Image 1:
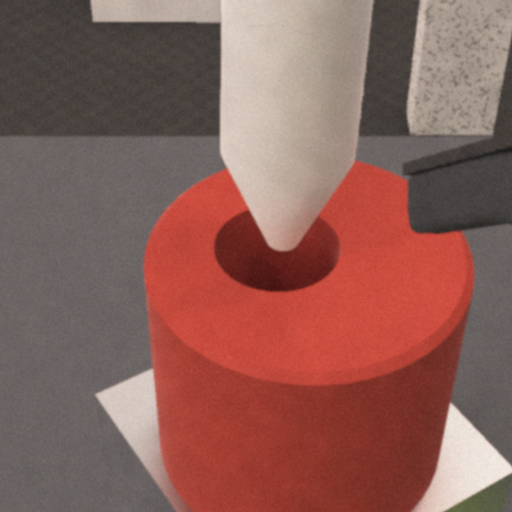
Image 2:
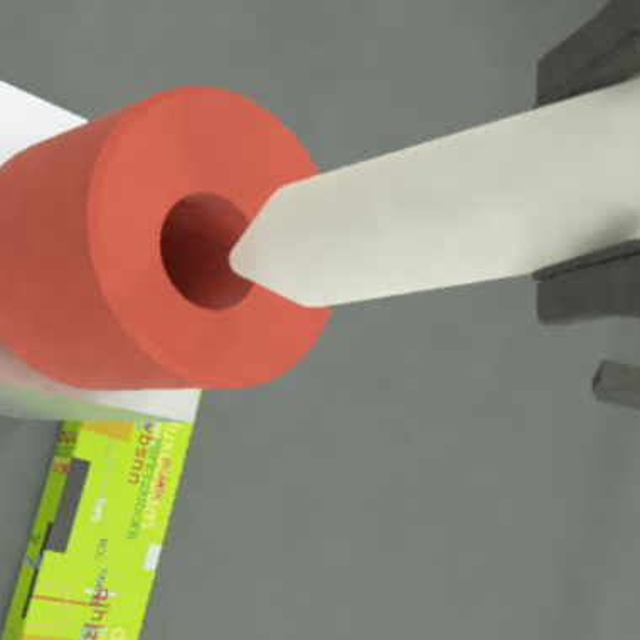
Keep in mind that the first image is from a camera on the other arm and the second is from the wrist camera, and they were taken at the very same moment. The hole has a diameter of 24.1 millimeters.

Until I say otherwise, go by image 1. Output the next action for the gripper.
Shift the held part 1.0 mm left and 3.9 mm away from the camera. Then guide it straight in.

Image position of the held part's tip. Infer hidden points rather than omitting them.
(282, 240)

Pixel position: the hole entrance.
(277, 247)

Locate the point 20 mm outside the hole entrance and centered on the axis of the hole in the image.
(279, 164)

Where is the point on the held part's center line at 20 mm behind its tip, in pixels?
(287, 152)

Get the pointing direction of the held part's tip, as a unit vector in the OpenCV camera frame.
[-0.05, 0.70, 0.71]

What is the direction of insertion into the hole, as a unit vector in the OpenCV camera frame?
[-0.03, 0.69, 0.73]

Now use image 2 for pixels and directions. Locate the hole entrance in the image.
(211, 251)

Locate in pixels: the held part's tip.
(241, 260)

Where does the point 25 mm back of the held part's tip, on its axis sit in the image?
(323, 241)

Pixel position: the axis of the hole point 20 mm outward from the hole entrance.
(273, 239)

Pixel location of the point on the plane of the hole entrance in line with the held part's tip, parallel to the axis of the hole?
(225, 263)

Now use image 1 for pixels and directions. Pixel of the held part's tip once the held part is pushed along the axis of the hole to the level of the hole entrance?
(282, 261)
